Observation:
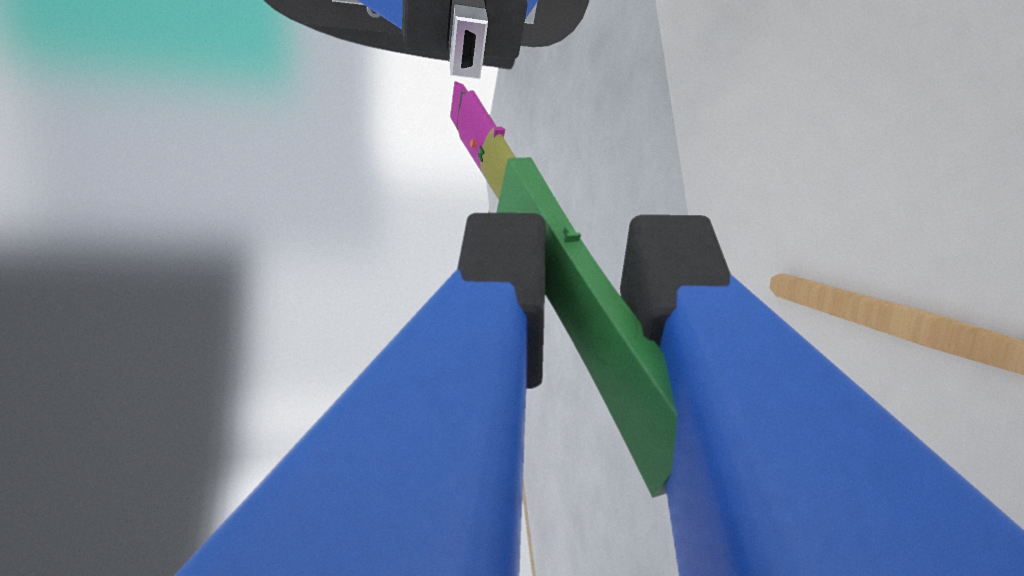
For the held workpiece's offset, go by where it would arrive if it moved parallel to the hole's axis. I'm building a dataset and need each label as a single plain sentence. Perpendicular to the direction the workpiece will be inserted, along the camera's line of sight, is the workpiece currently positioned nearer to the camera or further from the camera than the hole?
It is positioned further from the camera.

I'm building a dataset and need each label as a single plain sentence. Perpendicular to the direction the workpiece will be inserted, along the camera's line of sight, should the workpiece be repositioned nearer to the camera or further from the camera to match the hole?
It should be repositioned nearer to the camera.

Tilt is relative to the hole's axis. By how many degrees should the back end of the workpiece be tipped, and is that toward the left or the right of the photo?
15°, toward the left.

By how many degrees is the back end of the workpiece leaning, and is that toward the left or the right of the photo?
15°, toward the right.

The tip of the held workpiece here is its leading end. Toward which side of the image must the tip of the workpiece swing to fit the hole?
Right

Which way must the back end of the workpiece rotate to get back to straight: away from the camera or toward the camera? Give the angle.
Toward the camera, 4°

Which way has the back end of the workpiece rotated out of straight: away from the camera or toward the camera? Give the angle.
Away from the camera, 4°

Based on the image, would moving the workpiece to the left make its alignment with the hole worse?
Yes

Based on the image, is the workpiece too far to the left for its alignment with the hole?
Yes
